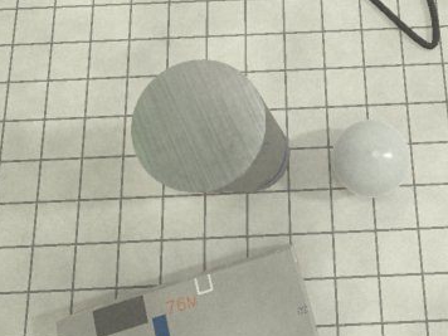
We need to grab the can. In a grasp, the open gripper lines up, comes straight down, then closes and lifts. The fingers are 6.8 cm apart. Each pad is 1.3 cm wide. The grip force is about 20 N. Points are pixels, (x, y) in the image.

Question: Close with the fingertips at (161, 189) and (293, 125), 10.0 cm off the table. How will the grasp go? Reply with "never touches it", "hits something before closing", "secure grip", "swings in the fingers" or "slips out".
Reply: secure grip
